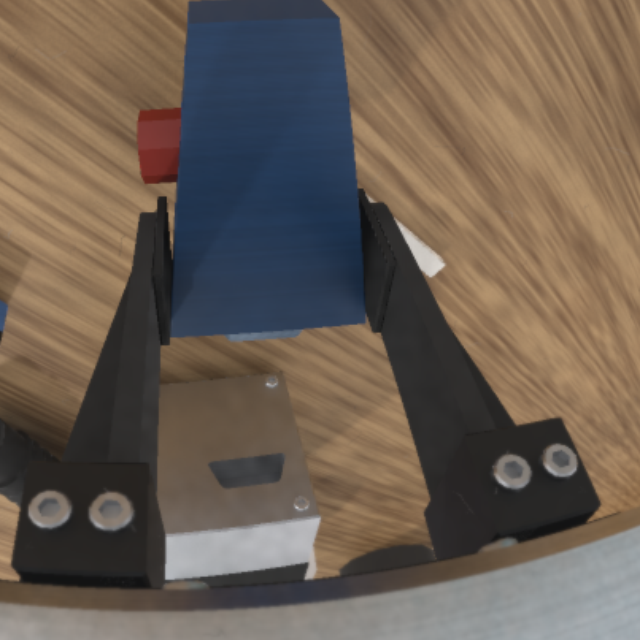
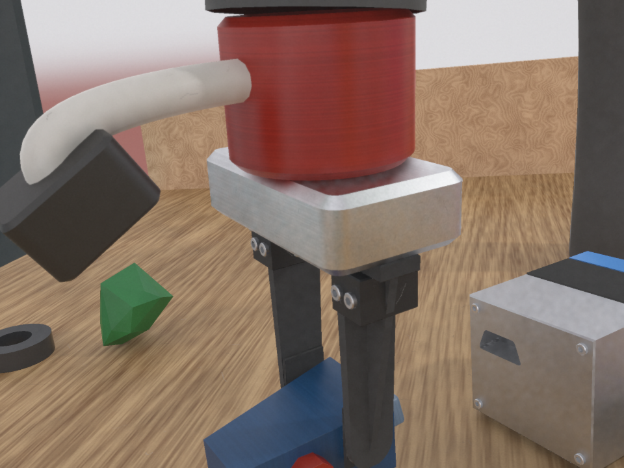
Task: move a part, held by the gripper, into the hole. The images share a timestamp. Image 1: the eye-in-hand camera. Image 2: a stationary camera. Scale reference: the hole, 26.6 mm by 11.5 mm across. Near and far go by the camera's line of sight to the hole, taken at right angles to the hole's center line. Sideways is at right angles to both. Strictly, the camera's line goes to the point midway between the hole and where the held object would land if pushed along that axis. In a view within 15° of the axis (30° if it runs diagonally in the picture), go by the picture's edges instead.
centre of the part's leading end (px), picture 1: x=262, y=325
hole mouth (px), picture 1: x=249, y=471
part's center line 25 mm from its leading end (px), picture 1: x=262, y=247
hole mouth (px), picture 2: x=499, y=346
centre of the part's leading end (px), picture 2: x=385, y=397
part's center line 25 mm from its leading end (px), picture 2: x=339, y=420
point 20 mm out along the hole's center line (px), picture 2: x=469, y=358
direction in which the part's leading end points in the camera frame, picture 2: [0.83, -0.26, 0.49]
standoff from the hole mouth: 67.8 mm
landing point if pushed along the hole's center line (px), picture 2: x=495, y=351
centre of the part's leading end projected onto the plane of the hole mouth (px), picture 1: x=254, y=461

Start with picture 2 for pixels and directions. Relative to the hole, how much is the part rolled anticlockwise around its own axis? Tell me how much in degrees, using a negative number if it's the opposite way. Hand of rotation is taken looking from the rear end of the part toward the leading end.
-5

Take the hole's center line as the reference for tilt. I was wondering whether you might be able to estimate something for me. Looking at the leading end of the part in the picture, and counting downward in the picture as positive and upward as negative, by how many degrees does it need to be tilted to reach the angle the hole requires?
+3°

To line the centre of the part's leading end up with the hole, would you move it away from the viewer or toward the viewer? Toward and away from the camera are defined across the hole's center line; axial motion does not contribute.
toward

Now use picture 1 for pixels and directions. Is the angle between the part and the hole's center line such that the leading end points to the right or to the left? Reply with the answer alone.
right
